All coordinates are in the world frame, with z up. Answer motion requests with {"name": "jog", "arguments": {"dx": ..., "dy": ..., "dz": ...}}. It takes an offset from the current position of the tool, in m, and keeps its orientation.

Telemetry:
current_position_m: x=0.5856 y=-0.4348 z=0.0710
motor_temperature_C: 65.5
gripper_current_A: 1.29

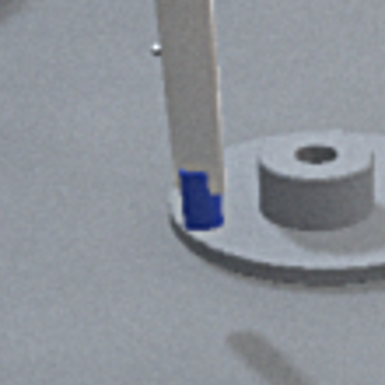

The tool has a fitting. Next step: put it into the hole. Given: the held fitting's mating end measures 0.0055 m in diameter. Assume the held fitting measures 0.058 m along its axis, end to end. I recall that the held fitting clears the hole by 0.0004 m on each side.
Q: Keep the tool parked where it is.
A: {"name": "jog", "arguments": {"dx": 0.0000, "dy": 0.0000, "dz": 0.0000}}
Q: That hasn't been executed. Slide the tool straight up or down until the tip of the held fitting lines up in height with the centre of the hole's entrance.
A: {"name": "jog", "arguments": {"dx": 0.0000, "dy": 0.0000, "dz": -0.0007}}
